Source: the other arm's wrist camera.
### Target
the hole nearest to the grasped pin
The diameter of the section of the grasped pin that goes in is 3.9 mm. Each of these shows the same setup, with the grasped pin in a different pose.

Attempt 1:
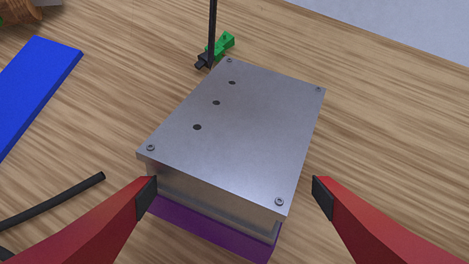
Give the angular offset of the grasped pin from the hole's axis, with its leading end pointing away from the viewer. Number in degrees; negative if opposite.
-10

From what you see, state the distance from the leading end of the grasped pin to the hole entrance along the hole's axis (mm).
22.7 mm

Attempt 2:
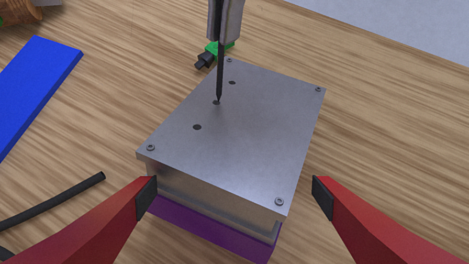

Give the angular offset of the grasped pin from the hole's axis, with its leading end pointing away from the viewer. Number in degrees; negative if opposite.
-5

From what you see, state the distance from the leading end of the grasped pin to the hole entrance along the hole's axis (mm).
0.2 mm

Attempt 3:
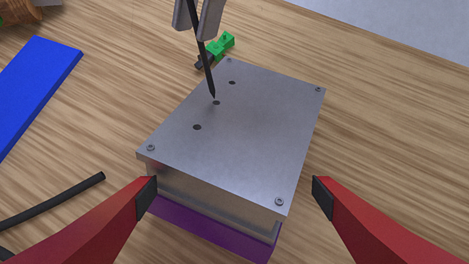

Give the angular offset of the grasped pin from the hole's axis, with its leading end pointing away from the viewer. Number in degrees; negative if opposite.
-4

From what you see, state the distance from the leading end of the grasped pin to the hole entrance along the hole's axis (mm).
1.6 mm
